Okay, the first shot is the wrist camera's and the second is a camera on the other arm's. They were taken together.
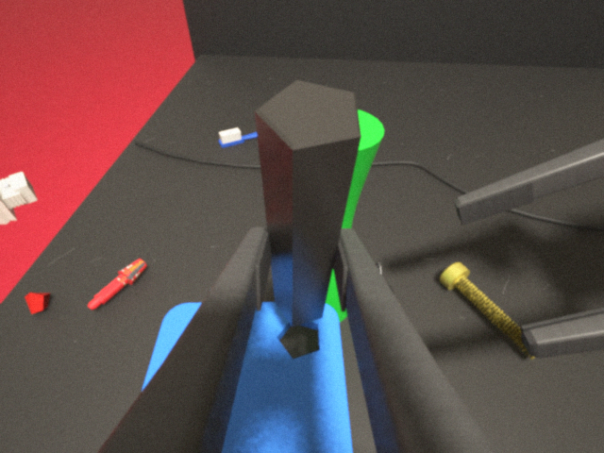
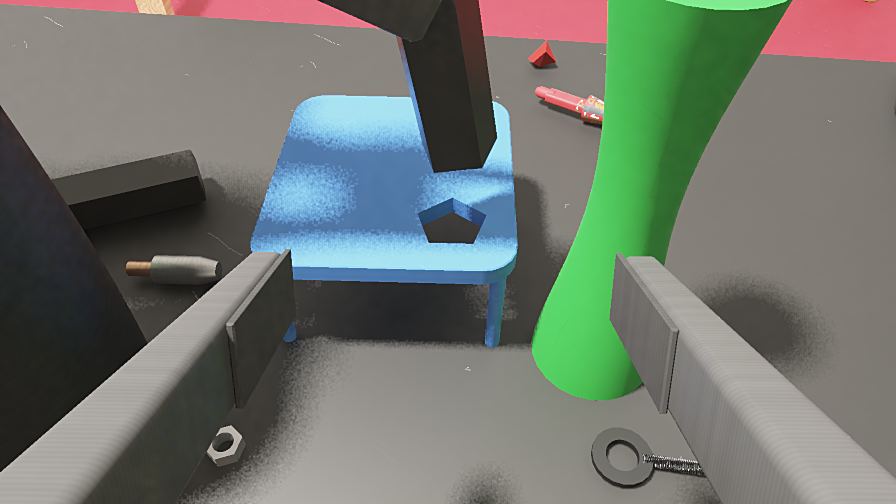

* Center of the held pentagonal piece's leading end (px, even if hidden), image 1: (300, 303)
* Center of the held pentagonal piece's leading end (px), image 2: (459, 151)
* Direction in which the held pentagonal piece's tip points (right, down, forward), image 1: [-0.02, 0.57, 0.82]
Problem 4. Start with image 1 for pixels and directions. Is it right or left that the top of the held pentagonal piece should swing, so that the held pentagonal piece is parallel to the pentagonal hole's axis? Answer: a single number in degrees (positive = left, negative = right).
1
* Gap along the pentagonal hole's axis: 28 mm
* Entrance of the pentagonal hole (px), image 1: (300, 337)
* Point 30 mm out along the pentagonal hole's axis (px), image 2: (452, 144)
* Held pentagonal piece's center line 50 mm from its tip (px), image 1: (304, 242)
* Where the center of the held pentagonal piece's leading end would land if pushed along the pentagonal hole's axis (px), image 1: (300, 333)
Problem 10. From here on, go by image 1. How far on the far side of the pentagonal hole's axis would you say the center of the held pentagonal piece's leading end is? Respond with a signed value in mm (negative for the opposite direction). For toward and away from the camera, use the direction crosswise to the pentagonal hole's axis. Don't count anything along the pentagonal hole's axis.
2
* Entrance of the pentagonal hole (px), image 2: (451, 221)
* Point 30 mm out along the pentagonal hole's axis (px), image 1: (300, 304)
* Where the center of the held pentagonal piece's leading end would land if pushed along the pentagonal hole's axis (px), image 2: (457, 222)
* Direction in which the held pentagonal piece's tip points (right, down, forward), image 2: [0.16, 0.68, 0.72]
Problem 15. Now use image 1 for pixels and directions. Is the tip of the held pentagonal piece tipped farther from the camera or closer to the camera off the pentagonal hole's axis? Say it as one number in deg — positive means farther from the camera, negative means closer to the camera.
10
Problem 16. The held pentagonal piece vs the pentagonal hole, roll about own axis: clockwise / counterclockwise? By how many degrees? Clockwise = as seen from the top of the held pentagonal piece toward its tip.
Clockwise, 2°
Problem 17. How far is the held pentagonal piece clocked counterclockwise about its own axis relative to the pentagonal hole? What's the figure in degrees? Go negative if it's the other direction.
-2
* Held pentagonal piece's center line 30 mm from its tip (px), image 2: (441, 55)
